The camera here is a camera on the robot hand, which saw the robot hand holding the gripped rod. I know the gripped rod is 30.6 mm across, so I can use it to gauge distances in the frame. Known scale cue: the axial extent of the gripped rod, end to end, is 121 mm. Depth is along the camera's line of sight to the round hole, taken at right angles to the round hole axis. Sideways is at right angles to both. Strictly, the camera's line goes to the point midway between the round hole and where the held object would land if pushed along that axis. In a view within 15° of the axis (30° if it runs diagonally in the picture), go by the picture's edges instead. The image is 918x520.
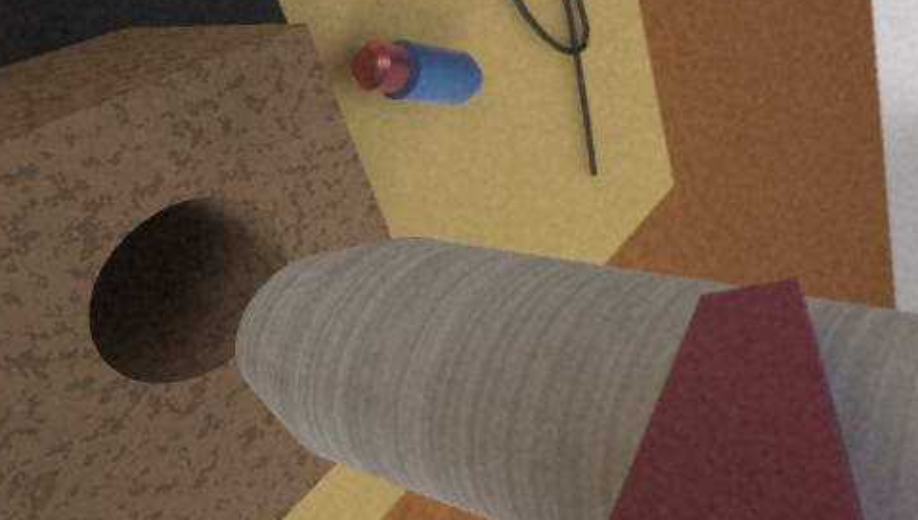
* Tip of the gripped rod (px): (310, 323)
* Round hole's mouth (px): (199, 286)
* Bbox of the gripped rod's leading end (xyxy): [235, 253, 373, 397]
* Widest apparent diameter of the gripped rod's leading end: 162 px
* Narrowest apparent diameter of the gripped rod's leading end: 116 px
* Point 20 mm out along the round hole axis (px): (280, 299)
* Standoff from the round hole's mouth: 29.9 mm
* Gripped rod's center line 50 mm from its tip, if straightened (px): (580, 370)
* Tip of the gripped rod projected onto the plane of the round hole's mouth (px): (185, 302)
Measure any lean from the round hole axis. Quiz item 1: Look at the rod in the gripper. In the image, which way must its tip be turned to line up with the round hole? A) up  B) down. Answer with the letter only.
B
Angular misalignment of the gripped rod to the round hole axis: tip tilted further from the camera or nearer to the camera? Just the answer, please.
Further
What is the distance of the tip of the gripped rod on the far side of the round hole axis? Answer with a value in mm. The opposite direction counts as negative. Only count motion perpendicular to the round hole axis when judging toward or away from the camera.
-1.1
